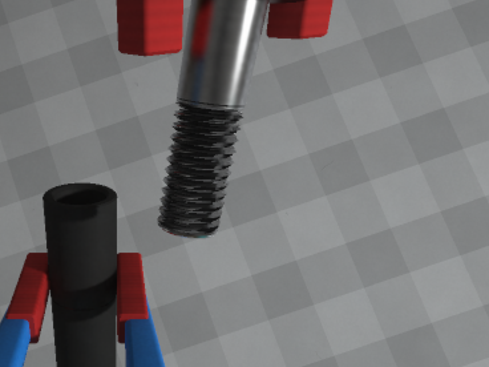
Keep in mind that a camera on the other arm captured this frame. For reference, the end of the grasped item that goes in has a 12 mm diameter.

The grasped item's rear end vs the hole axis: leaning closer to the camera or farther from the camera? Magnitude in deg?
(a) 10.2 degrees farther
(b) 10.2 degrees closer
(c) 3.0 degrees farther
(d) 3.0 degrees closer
c

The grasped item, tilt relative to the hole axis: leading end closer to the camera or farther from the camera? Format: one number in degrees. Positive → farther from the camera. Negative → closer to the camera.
-3.0

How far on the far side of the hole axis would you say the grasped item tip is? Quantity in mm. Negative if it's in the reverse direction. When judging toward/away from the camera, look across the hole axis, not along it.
-25

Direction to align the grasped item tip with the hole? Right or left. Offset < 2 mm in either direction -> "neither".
left

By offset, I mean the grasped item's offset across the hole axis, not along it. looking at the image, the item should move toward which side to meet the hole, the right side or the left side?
the left side
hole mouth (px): (80, 194)
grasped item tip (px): (187, 227)
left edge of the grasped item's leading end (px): (157, 224)
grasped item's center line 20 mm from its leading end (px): (207, 118)
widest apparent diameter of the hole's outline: 52 px
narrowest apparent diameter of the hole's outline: 18 px
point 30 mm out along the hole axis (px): (74, 57)
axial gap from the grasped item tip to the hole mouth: 3 mm
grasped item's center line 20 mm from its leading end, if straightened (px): (196, 118)
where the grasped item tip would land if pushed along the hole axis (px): (185, 239)
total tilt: 6.3 degrees
